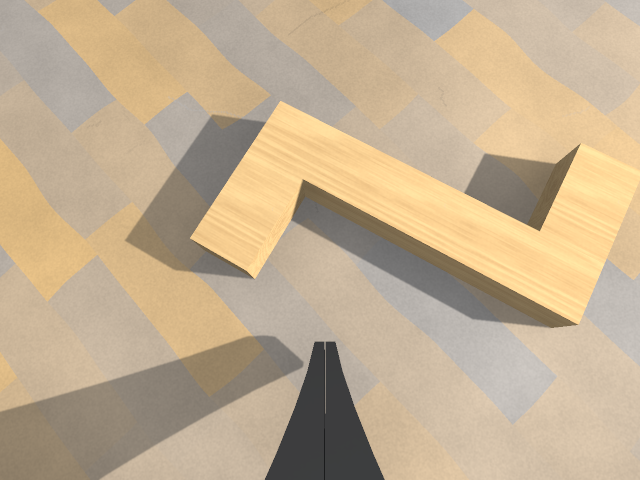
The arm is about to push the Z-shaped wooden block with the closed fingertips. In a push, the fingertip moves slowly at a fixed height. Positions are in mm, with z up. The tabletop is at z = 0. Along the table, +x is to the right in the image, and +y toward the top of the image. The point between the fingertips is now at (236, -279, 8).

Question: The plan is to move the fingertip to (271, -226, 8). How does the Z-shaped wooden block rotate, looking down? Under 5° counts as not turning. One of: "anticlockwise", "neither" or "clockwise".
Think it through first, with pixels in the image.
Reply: The push goes from (325, 353) to (440, 172).
In the image, it goes mostly up.
The center of mass is at (413, 212).
The push's line passes through the center of mass.
Pushing up, through the center of mass, slides it with almost no turn.
Answer: neither
